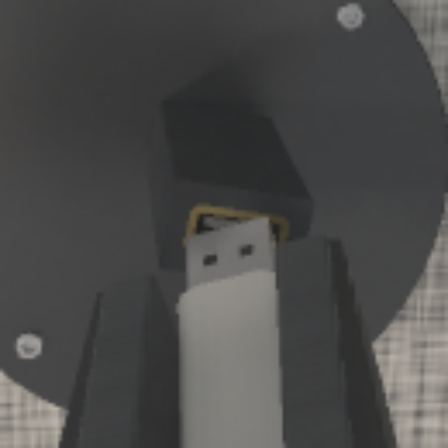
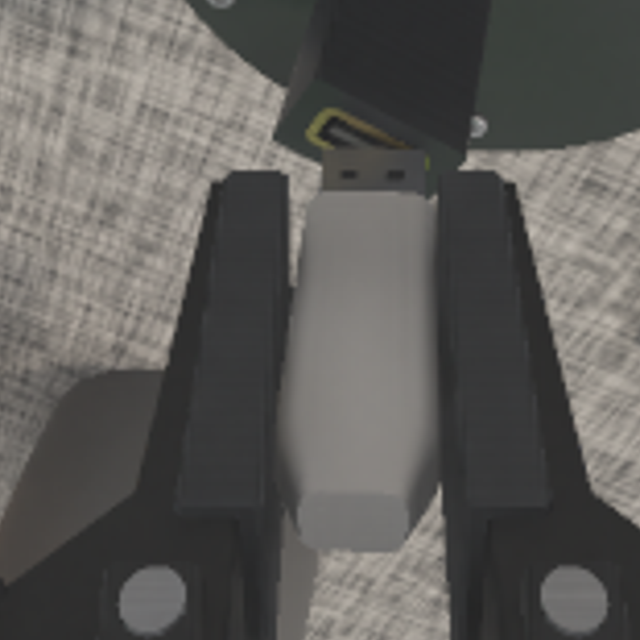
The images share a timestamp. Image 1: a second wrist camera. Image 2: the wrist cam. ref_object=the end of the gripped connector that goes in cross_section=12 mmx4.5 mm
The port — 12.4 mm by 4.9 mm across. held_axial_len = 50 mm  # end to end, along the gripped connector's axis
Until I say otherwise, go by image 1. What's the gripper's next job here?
Tilt the gripped connector's rear end 9° to the right and 17° nearer to the camera, pivoting on its tip. Twist it 29° clockwise, as seen from its rear end. Shift the gripped connector 1.1 mm to the right and 0.7 mm further from the camera. Then guide it straight in.
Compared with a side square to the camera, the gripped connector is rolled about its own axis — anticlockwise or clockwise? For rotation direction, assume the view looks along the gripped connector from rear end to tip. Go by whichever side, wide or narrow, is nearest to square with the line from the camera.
anticlockwise
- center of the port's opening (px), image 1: [237, 234]
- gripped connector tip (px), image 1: [230, 237]
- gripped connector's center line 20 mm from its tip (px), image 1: [239, 351]
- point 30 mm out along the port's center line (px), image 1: [271, 343]
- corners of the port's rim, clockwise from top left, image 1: [198, 212], [281, 224], [274, 255], [192, 244]
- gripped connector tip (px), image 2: [374, 163]
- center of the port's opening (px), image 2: [367, 148]
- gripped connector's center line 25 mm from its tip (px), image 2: [365, 308]
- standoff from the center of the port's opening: 1.6 mm
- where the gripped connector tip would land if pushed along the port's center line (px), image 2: [376, 153]
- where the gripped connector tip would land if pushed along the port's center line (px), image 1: [228, 232]
